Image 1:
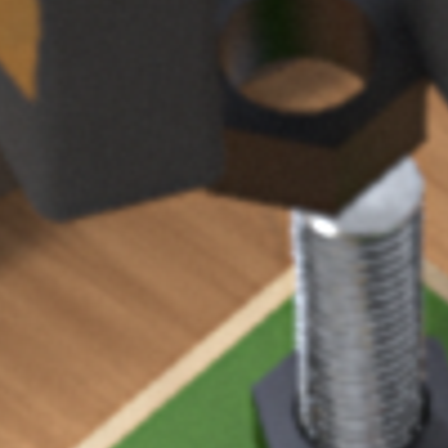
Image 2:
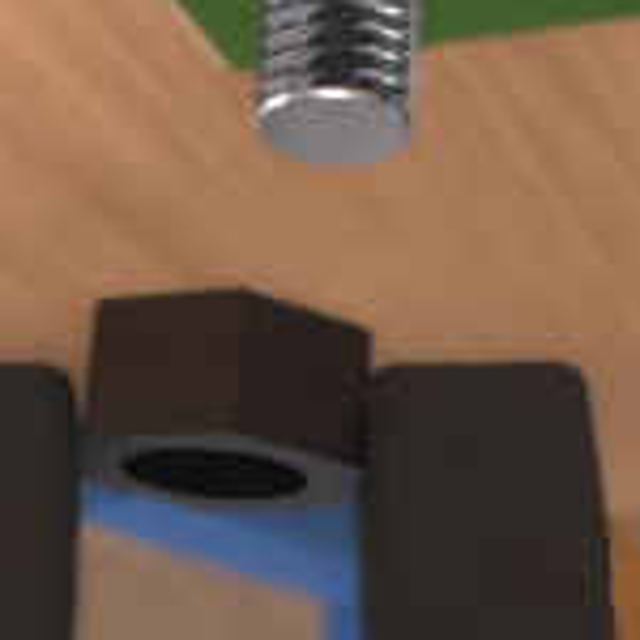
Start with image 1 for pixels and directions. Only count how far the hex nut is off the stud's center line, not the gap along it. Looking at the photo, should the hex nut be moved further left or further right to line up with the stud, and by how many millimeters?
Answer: Further right, 3.3 mm

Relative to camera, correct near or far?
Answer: Far

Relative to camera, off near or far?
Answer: Near

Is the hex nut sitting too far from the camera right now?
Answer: No

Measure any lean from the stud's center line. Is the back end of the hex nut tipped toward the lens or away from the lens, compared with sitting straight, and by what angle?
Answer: Toward the lens, 2°

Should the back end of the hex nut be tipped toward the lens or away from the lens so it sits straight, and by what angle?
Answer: Away from the lens, 2°
